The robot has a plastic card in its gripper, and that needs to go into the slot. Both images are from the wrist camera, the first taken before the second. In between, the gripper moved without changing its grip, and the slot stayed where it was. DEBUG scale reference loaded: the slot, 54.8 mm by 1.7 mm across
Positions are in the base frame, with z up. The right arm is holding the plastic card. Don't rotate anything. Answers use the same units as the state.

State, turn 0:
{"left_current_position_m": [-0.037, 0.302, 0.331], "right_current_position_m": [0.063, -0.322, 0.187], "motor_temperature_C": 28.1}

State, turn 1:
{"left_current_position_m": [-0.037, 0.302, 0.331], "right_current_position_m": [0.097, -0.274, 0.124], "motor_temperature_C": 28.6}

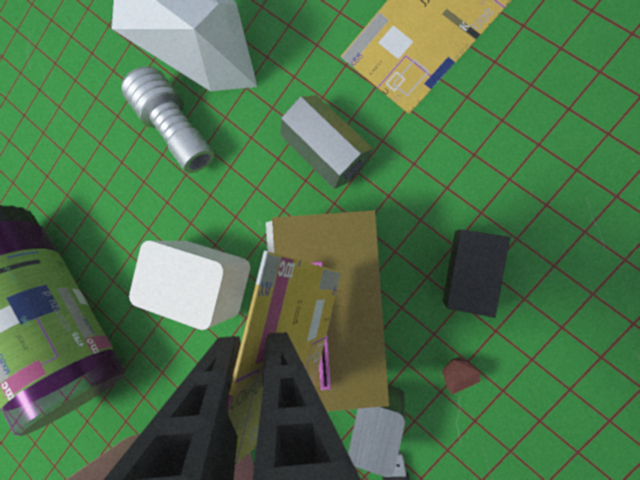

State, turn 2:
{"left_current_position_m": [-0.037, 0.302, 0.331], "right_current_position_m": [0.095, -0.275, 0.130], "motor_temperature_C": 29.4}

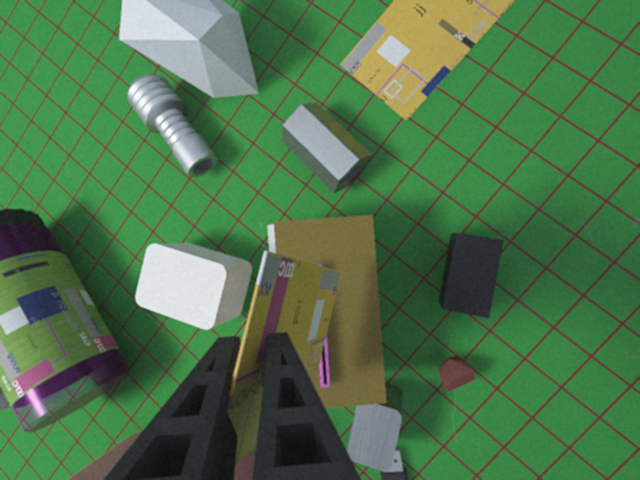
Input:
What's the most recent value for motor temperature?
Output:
29.4 C

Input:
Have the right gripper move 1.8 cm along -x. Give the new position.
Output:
[0.077, -0.275, 0.130]
